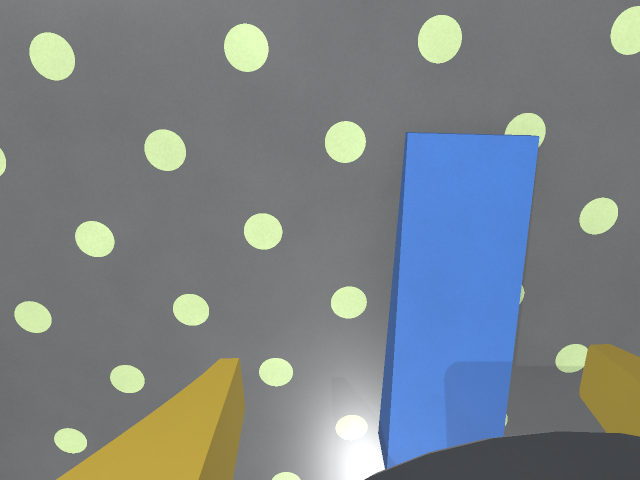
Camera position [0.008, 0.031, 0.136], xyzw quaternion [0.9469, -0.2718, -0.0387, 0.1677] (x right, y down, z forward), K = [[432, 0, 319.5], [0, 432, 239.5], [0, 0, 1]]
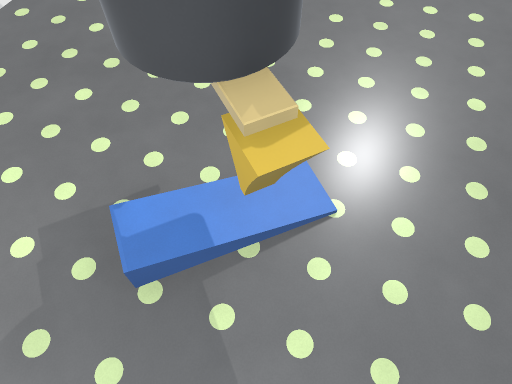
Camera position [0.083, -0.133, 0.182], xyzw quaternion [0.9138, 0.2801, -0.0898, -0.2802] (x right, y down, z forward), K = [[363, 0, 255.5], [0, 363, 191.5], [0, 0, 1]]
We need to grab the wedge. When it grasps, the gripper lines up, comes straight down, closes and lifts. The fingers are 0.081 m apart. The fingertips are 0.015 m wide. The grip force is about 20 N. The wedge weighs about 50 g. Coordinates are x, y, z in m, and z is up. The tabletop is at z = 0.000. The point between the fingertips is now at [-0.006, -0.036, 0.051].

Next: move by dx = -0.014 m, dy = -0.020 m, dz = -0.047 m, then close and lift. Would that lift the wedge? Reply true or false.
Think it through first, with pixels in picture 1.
Open fingertips: [263, 353] and [488, 345]
Their height above the table: 0.004 m
Way in: a finger hits the wedge at [499, 377].
Answer: false

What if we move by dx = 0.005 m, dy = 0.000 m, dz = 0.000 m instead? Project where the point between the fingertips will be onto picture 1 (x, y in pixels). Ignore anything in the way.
[433, 366]
